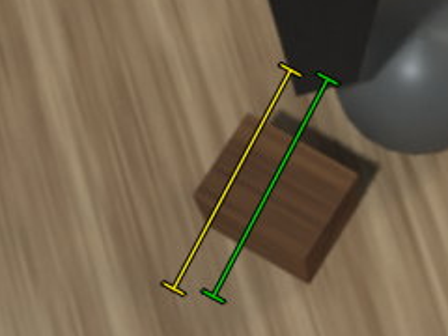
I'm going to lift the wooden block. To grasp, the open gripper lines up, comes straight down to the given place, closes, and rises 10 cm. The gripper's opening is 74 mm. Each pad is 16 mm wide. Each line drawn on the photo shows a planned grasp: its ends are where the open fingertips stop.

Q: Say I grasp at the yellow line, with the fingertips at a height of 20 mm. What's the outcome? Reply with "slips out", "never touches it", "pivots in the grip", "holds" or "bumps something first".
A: holds
